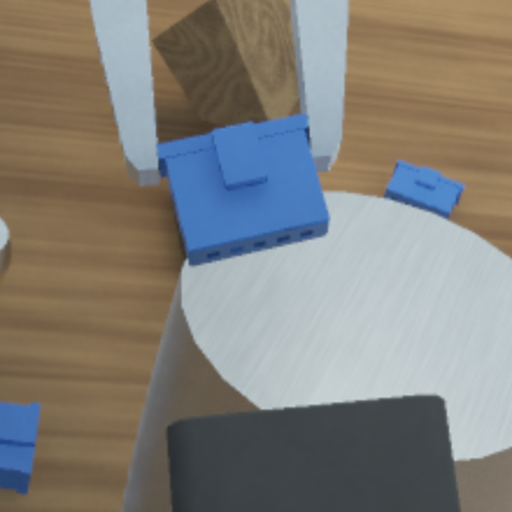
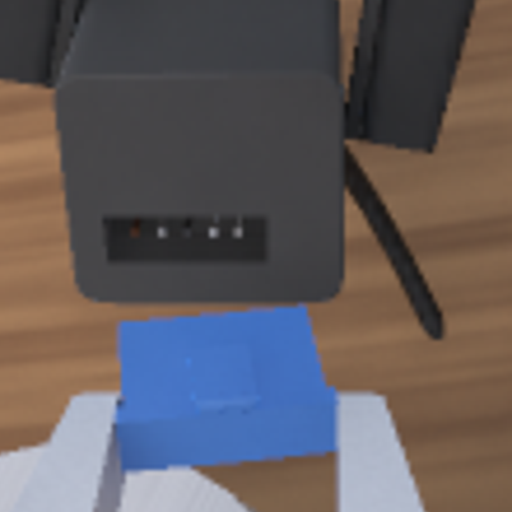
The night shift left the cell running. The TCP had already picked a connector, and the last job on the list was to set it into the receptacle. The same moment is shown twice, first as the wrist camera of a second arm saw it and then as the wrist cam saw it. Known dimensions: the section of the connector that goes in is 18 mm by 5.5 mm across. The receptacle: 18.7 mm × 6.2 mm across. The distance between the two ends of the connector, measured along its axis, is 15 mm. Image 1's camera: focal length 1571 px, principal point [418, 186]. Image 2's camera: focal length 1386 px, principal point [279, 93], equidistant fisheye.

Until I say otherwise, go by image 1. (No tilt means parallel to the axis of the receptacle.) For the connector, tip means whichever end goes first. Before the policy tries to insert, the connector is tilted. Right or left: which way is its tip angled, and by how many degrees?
Right, 9 degrees
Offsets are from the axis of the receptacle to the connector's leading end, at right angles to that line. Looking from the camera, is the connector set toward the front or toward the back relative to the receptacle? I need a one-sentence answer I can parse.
It is set toward the front.
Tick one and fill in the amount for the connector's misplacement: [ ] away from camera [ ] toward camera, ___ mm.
Toward camera, 6 mm
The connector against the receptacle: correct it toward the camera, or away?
away
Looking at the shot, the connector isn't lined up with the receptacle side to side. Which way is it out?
Left
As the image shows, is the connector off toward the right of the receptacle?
No
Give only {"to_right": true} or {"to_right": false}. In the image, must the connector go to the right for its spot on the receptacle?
{"to_right": true}
